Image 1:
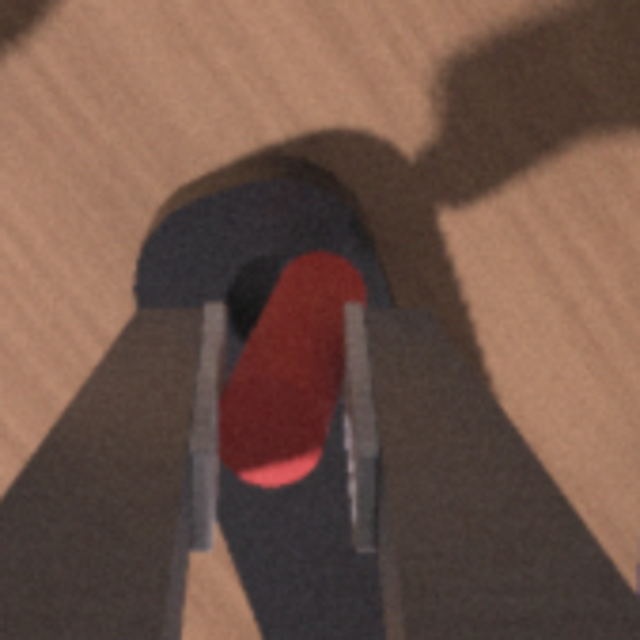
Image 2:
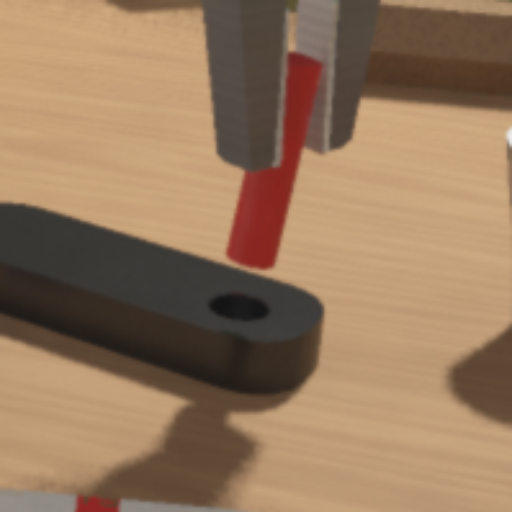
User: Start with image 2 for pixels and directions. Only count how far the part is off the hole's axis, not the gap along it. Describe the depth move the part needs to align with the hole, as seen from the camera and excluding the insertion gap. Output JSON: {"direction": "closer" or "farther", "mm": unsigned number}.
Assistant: {"direction": "farther", "mm": 6.6}

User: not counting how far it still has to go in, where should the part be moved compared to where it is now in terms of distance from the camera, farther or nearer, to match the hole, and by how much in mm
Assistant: farther, 6.6 mm

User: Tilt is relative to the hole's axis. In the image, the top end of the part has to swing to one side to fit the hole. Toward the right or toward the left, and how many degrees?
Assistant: Toward the left, 6°

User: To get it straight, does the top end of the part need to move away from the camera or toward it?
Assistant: Toward

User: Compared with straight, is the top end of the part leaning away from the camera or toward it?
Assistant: Away

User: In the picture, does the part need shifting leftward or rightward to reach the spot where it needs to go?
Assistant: It needs shifting leftward.
